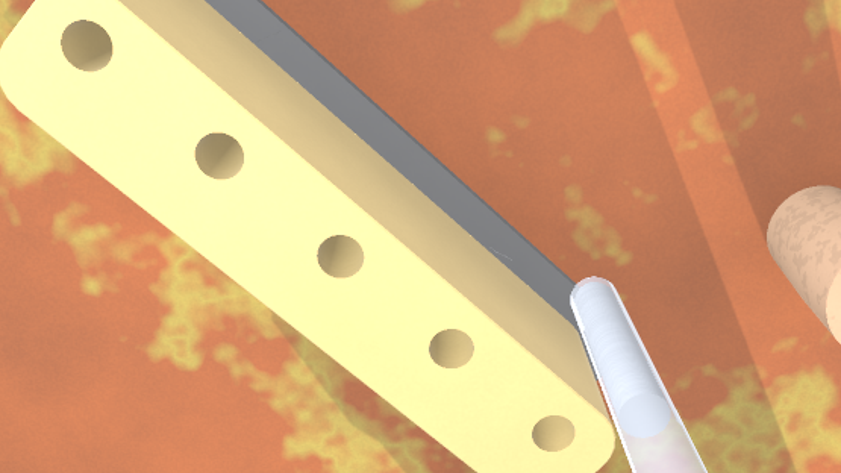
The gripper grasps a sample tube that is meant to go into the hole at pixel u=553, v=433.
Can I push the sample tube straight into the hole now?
Not yet. Shift the sample tube 15.1 mm left and 37.3 mm away from the camera. Then slide it straight in.
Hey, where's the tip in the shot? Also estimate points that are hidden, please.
(592, 296)
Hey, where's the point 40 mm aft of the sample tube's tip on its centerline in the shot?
(650, 429)
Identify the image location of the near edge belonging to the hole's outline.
(547, 416)
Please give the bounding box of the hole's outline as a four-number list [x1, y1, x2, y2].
[532, 415, 575, 451]
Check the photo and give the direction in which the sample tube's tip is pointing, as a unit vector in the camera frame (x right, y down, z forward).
[0.00, -0.35, 0.94]
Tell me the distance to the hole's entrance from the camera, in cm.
18.6 cm
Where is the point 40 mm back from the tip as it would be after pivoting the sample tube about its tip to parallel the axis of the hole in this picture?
(650, 429)
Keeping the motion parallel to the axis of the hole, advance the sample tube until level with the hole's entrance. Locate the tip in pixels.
(576, 258)
